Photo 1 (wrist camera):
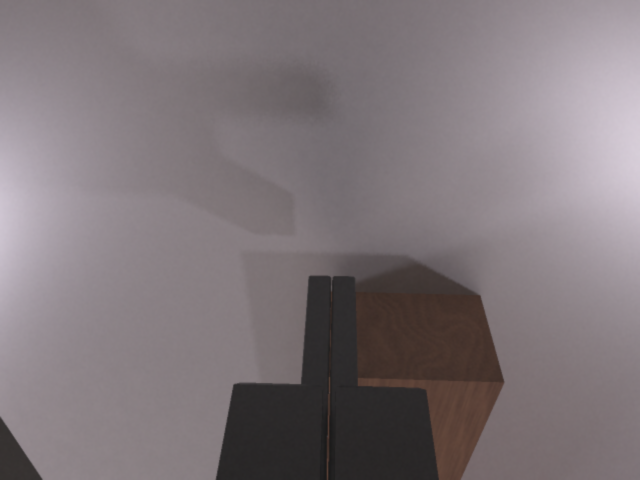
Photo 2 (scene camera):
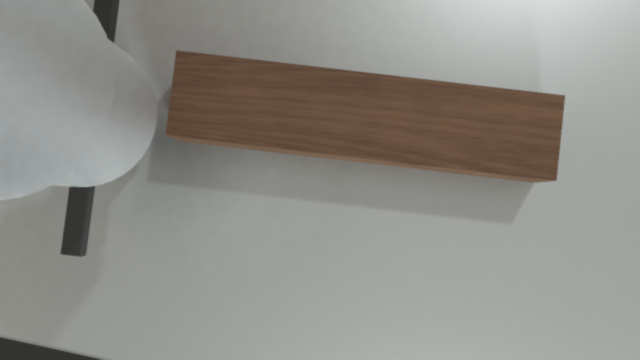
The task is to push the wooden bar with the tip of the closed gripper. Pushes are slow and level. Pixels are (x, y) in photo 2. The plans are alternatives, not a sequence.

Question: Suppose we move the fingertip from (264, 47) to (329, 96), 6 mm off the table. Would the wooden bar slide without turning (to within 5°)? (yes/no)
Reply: no

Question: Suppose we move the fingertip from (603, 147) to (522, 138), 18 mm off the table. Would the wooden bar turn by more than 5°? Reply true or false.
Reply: false

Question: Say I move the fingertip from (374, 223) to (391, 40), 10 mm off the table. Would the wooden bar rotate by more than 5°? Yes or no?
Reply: Yes

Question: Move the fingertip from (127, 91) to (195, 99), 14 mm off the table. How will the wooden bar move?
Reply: It slides along with almost no turn.

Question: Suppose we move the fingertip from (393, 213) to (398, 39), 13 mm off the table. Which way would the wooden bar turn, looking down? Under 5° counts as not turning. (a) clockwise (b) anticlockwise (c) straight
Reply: b
